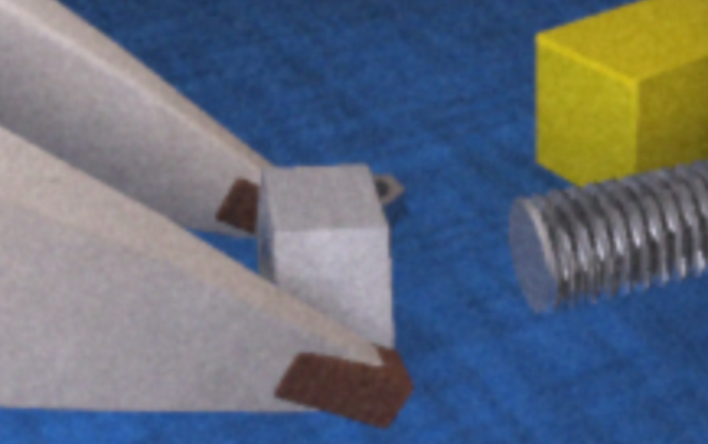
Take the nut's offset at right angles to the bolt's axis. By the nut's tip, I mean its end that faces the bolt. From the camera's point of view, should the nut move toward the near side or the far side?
Toward the near side.
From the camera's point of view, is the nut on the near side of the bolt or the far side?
The far side.
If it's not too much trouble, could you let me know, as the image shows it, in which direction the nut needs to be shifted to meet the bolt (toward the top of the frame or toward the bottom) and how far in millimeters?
Toward the bottom of the frame, 1.3 mm
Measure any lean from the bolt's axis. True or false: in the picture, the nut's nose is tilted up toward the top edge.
False
